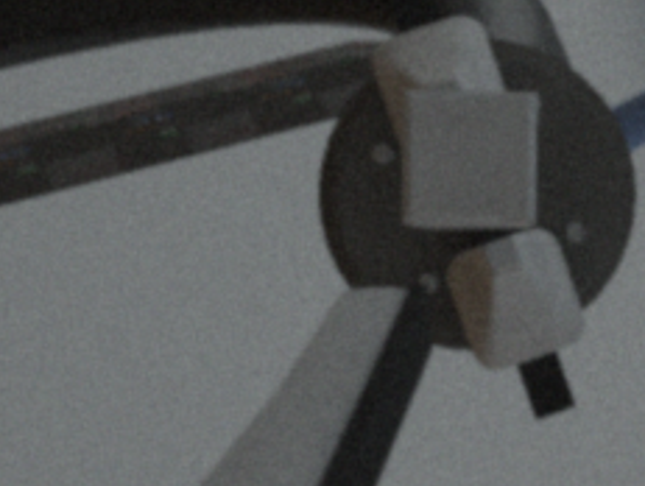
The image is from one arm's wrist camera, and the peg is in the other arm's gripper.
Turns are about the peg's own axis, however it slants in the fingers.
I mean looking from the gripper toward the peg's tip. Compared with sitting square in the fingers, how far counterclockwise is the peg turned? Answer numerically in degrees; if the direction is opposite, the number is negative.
20

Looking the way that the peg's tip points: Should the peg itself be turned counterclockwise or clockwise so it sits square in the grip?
Clockwise

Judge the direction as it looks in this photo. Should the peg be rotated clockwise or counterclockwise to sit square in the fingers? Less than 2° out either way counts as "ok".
Counterclockwise
